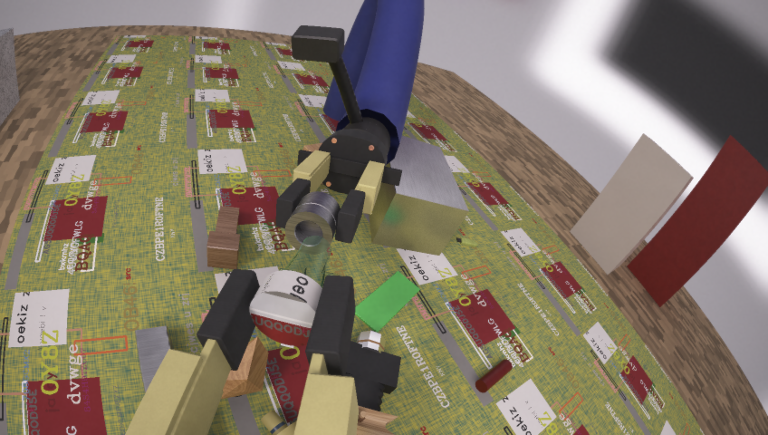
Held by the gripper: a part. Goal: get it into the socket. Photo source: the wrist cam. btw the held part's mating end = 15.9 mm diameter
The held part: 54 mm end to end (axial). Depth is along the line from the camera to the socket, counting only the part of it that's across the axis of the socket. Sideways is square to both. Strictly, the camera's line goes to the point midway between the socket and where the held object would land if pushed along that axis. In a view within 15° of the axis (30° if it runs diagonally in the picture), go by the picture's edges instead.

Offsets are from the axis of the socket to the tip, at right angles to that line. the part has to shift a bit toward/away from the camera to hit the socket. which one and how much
away, 7.6 mm
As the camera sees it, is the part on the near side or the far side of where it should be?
the near side
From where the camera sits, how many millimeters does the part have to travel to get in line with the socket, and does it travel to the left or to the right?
7.4 mm, to the left
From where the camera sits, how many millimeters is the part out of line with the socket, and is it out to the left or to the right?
7.4 mm, to the right
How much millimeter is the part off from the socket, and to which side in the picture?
7.4 mm to the right
